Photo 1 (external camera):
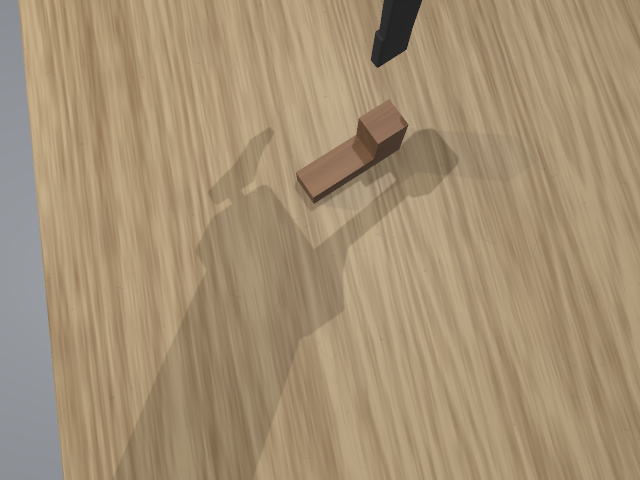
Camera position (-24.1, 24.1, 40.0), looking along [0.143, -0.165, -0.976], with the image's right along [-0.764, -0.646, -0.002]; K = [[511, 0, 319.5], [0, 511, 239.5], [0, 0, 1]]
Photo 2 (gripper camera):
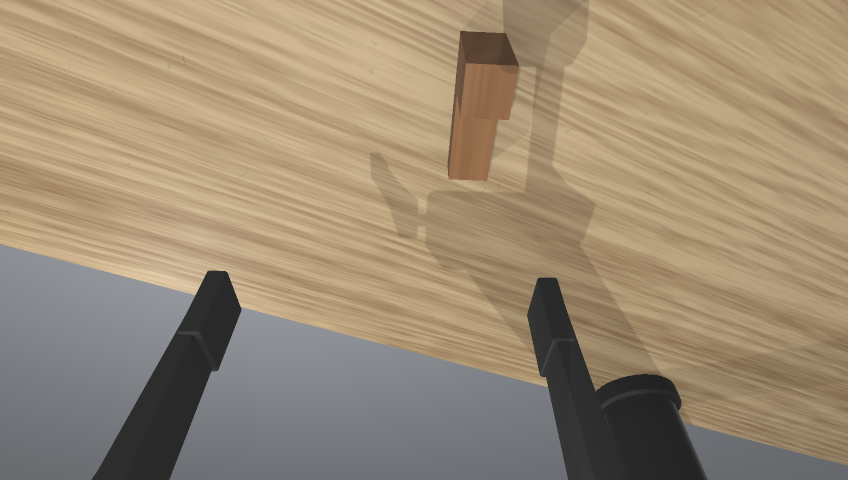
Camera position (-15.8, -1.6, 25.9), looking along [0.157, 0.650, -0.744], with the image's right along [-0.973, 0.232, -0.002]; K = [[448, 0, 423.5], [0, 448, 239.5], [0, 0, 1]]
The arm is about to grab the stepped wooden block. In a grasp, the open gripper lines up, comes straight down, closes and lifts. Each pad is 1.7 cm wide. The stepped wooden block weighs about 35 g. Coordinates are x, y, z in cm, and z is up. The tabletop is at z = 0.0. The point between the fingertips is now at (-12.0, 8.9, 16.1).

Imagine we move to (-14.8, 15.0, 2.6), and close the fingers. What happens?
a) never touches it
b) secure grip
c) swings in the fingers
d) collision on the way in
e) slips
a

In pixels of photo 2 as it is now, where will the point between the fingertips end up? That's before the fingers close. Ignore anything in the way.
(470, 186)

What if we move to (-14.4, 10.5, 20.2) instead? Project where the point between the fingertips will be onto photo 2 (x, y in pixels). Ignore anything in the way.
(475, 430)

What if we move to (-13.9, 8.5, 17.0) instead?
(440, 297)
